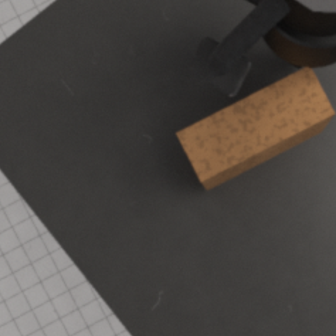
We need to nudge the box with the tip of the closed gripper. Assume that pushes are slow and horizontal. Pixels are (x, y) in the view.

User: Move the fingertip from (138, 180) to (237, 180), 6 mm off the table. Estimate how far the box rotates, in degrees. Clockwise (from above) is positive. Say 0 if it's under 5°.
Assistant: -33
